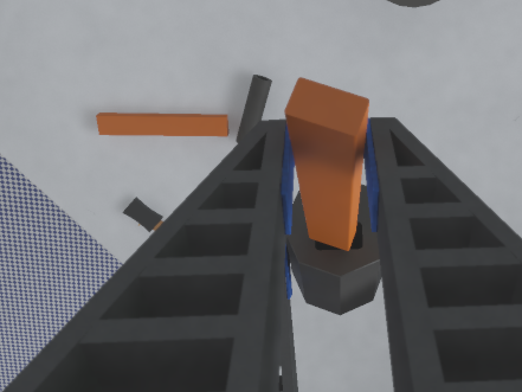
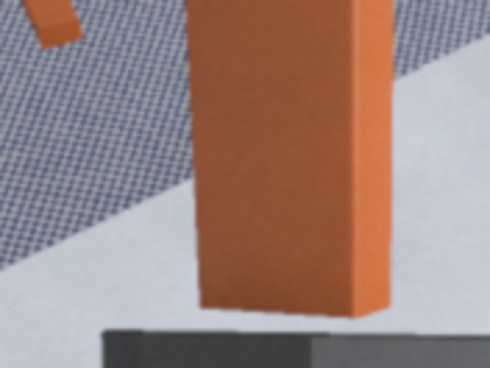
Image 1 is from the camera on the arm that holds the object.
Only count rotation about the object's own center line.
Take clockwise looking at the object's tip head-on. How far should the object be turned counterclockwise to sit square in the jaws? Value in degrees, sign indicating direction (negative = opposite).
-21
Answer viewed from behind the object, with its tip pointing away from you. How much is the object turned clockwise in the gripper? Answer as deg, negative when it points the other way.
21
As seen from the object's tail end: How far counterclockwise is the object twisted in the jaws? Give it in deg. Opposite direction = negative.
-21
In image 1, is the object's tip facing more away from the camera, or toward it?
away
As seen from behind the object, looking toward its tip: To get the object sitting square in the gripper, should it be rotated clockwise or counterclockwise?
counterclockwise
